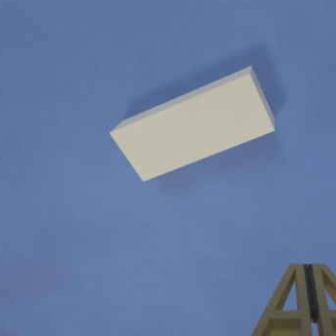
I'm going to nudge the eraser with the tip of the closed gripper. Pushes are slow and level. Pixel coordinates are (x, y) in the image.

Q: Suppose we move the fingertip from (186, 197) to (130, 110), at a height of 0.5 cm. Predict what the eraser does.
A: It slides, and turns clockwise by about 45° (seen from above).
